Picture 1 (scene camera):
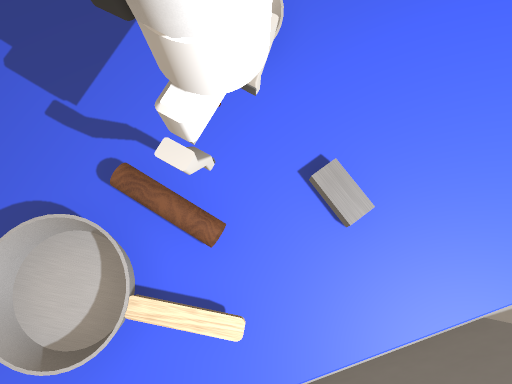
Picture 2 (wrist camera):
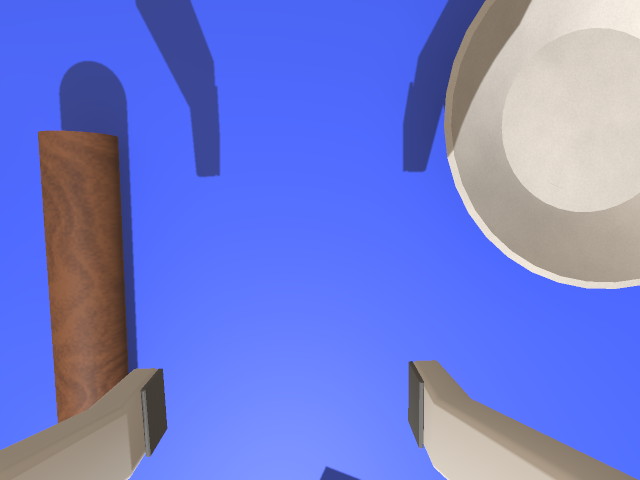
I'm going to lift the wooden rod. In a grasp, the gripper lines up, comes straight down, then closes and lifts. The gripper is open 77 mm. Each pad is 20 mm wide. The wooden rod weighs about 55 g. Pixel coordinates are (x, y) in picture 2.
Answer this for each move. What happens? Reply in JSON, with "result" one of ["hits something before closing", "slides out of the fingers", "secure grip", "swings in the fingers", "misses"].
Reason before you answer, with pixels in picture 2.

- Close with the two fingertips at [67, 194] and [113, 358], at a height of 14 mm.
Way in: a finger hits the wooden rod at [74, 378].
Answer: {"result": "hits something before closing"}
